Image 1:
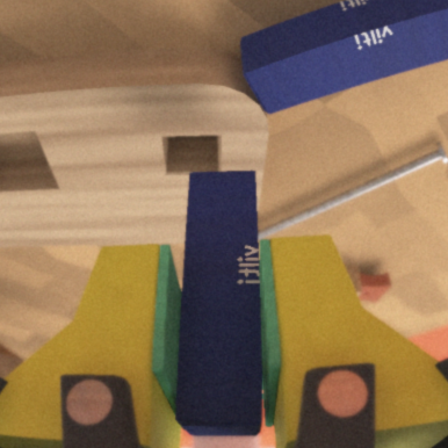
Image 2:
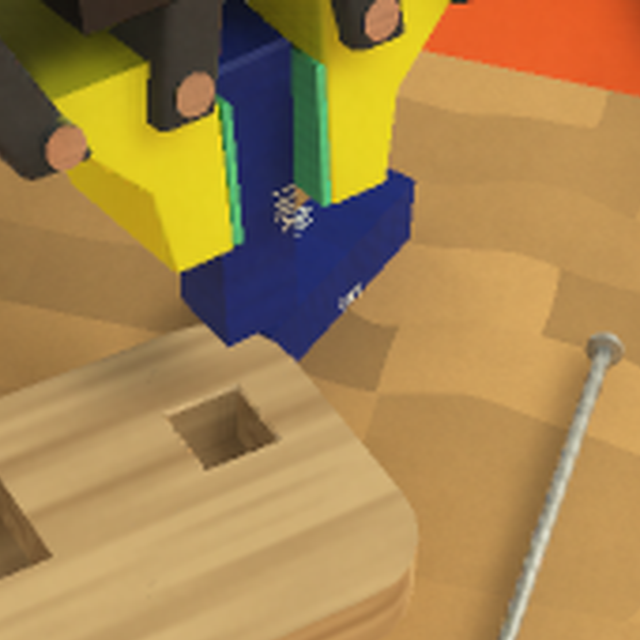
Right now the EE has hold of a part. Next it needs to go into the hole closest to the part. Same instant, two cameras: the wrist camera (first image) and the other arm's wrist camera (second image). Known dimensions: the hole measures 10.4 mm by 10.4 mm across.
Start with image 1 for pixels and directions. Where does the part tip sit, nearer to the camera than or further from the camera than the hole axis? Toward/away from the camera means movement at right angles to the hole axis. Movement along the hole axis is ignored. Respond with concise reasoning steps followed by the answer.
Image 1: tip at [224, 188], hole at [191, 156]
Image 2: tip at [239, 310], hole at [221, 426]
Let g be the gap along the axis, d the offset away from image 1's camera, and s the offset to the right in image 1
s ≈ 5.7 mm
In image 1 it looks 5.3 mm out along the axis: 0.75 g + 0.66 d - 0.03 s = 5.3
In image 2 it looks 13.9 mm out along the axis: 0.7 g - 0.62 d + 0.35 s = 13.9
Solving: g = 12.1 mm, d = -5.5 mm
=> nearer
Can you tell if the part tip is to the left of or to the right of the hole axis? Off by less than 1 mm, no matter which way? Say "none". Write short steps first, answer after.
Tip at [224, 188], hole at [191, 156]
Gap along the axis ≈ 12.0 mm
Pushed straight in, it lands at [222, 135]
Its miss has a component of 31.0 px to the right
Scale that way ≈ 5.45 px/mm
Offset = 31.0 / 5.45 = 5.7 mm
=> right
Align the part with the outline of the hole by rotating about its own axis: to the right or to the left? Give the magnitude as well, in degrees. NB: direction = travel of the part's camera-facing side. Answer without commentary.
4° right
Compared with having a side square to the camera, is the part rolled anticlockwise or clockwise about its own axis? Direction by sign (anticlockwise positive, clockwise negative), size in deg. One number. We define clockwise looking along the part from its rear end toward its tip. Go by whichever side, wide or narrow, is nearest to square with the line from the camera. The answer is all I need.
3
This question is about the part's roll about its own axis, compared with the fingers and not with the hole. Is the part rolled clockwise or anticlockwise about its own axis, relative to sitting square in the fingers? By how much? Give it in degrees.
0°
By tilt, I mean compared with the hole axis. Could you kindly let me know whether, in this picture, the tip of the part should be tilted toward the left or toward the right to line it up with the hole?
The tip should be tilted toward the left.
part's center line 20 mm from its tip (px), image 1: [222, 301]
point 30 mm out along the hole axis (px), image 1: [190, 305]
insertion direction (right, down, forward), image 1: [-0.03, -0.86, 0.51]
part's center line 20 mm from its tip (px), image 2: [232, 175]
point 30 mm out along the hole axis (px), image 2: [221, 234]
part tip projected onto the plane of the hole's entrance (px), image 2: [239, 383]
